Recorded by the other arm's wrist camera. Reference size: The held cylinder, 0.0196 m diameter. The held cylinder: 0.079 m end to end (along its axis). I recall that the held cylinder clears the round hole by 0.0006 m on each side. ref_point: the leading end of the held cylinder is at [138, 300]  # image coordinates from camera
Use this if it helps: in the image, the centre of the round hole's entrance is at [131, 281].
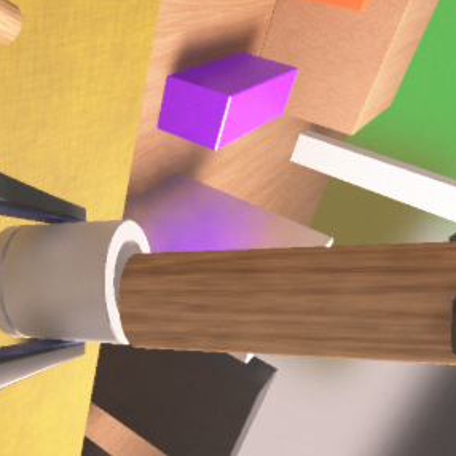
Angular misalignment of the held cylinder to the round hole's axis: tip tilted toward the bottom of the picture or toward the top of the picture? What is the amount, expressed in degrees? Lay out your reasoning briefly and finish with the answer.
Tip at [138, 300]
50 mm back along its center line: [420, 302]
If it were straight, that would be at [420, 306]
The difference has a component of 3.9 px toward the top of the picture
At about 6.08 px/mm, that's 3.9 / 6.08 = 0.6 mm
Its rear end leans asin(0.6 / 50) = 1° that way, so its tip points toward the bottom of the picture
=> 1 deg down
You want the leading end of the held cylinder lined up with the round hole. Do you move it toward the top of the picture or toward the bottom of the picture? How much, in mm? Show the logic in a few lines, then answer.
Tip at [138, 300], round hole at [131, 281]
Gap along the axis ≈ 8.9 mm
Pushed straight in, it lands at [100, 299]
Its miss has a component of 17.8 px toward the bottom of the picture
Scale that way ≈ 4.33 px/mm
Offset = 17.8 / 4.33 = 4.1 mm
=> 4.1 mm up
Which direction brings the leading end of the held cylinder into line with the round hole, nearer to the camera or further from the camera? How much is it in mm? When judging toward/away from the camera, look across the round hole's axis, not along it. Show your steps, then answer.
Tip at [138, 300], round hole at [131, 281]
Gap along the axis ≈ 8.9 mm
Pushed straight in, it lands at [100, 299]
Its miss has a component of 31.0 px nearer to the camera
Scale that way ≈ 1.81 px/mm
Offset = 31.0 / 1.81 = 17.1 mm
=> 17.1 mm further
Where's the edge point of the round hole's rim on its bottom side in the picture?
[130, 324]
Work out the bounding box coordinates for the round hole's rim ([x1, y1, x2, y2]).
[113, 239, 147, 324]
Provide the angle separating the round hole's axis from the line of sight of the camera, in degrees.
67
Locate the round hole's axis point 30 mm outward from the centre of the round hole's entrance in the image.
[258, 282]
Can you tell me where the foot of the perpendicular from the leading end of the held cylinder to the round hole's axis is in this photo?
[166, 282]
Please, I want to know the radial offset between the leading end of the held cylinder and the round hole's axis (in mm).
17.6
